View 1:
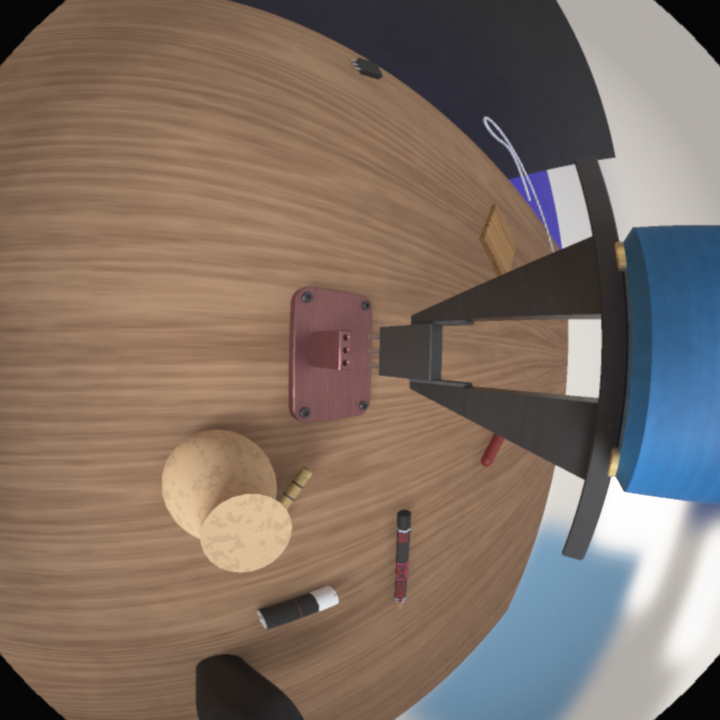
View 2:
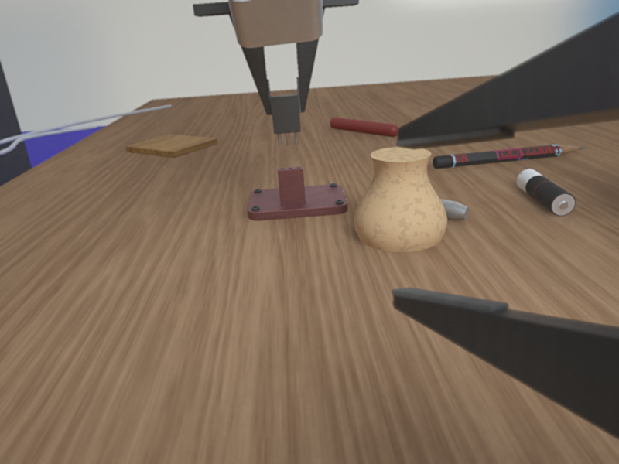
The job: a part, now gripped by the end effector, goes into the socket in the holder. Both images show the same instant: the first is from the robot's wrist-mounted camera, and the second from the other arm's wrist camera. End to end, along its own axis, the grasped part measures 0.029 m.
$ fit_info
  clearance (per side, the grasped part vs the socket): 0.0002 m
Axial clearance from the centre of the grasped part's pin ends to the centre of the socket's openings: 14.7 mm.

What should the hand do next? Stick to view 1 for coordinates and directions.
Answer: It's lined up and straight, so guide it straight in.
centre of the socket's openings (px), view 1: [345, 350]
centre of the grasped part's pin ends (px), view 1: [369, 350]
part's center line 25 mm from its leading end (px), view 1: [425, 352]
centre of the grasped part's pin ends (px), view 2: [288, 145]
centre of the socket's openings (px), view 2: [290, 168]
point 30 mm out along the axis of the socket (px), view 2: [286, 119]
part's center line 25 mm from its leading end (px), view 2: [284, 103]
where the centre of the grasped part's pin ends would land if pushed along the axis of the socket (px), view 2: [290, 168]
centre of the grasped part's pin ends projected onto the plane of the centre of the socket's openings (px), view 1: [345, 350]
